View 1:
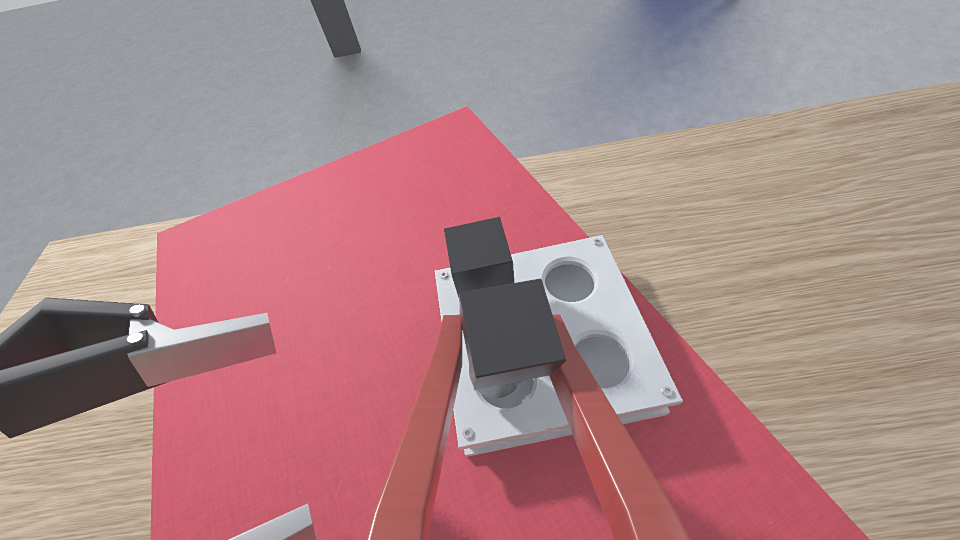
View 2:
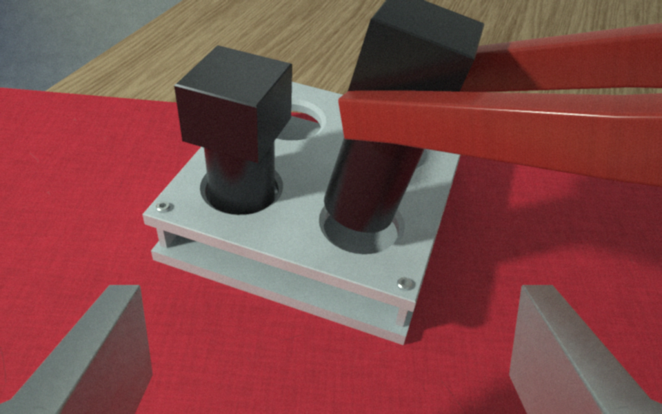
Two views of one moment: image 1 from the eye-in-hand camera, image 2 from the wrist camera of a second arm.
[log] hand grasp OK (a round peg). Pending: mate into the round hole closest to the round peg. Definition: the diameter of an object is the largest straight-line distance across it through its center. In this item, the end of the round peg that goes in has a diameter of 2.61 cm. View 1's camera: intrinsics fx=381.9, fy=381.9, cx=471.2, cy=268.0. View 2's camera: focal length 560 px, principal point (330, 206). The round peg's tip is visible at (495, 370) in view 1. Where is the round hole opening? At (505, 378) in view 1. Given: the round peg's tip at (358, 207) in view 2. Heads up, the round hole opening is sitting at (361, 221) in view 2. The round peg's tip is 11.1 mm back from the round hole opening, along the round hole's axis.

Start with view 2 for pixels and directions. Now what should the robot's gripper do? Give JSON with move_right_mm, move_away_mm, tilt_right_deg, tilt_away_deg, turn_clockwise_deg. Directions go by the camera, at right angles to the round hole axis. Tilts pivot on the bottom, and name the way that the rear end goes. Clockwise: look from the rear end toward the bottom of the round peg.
{"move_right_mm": 1.9, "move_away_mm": 3.7, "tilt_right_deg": -10, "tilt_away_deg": -5, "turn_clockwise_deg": 0}
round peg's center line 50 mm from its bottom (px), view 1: (504, 342)
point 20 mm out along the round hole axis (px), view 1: (502, 364)
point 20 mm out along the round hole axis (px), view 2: (367, 182)
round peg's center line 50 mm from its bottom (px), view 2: (405, 87)
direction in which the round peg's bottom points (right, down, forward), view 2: [-0.25, 0.73, 0.63]
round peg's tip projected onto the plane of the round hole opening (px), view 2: (355, 228)
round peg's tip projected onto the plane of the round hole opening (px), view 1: (496, 378)
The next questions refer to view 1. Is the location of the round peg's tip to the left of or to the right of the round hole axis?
left
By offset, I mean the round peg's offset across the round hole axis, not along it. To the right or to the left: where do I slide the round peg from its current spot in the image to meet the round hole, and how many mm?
To the right, 4.0 mm
